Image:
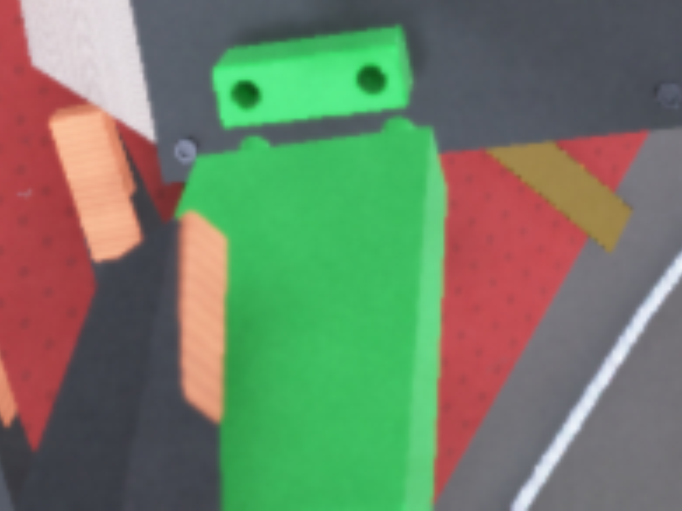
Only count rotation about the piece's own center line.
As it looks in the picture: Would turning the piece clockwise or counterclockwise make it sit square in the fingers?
Counterclockwise
